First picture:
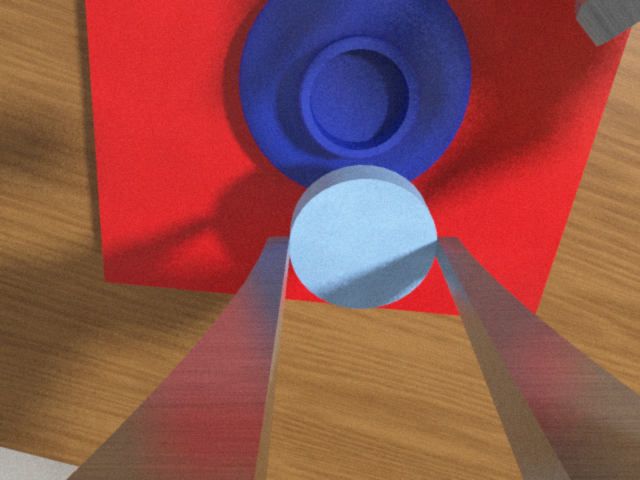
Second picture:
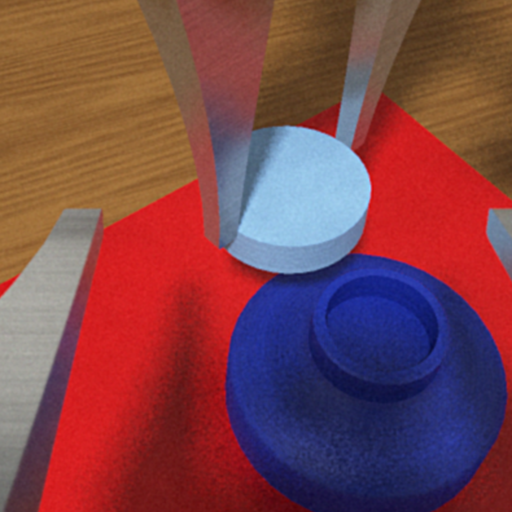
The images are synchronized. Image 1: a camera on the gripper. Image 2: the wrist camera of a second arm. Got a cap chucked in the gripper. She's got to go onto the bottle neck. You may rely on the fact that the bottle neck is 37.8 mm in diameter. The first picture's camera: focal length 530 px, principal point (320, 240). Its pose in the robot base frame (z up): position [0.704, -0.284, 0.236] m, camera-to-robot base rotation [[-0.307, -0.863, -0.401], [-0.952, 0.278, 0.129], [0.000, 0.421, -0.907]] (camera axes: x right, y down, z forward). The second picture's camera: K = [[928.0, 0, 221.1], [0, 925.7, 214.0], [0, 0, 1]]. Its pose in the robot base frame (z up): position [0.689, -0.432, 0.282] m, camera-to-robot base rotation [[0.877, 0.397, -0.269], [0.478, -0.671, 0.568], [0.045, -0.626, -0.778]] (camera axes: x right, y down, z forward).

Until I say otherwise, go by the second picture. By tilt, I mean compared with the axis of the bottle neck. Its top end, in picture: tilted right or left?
left
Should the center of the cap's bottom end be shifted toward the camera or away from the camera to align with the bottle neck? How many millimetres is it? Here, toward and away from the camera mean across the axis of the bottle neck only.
toward, 19 mm
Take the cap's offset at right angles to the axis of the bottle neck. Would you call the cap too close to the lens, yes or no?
No
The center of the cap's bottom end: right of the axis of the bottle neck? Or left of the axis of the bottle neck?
left
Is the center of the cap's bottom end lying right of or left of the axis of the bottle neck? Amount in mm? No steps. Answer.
left, 33 mm
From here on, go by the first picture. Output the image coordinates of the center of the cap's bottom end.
(360, 230)
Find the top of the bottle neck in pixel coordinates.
(359, 101)
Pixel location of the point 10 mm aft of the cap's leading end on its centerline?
(362, 245)
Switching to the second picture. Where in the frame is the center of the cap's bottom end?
(285, 211)
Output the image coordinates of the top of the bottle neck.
(381, 321)
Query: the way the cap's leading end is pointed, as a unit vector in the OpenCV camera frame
[-0.01, 0.65, 0.76]
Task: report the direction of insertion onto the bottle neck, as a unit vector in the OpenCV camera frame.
[-0.05, 0.63, 0.78]
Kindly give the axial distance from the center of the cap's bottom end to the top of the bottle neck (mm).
14 mm
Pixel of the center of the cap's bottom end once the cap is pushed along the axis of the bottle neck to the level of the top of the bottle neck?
(281, 240)
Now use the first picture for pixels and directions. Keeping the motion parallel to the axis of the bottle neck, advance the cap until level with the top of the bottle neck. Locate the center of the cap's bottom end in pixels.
(357, 214)
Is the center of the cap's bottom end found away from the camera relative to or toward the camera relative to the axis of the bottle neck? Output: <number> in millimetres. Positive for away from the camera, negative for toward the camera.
37
